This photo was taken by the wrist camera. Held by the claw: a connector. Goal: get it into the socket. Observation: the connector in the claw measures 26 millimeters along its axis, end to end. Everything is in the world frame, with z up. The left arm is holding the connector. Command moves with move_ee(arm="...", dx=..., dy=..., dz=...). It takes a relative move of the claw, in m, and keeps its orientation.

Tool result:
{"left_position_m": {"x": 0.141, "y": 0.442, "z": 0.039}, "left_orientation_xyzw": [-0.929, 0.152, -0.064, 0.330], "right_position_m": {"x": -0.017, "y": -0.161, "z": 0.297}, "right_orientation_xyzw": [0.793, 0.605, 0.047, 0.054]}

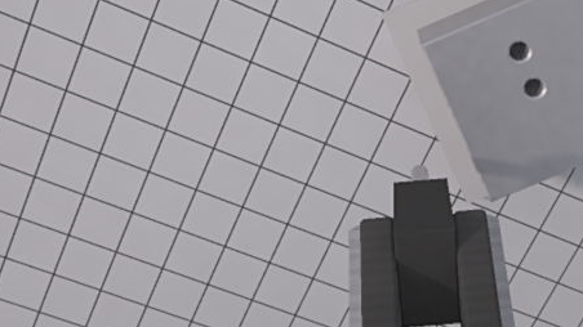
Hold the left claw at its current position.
move_ee(arm="left", dx=0.000, dy=0.000, dz=0.000)
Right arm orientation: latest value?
[0.793, 0.605, 0.047, 0.054]
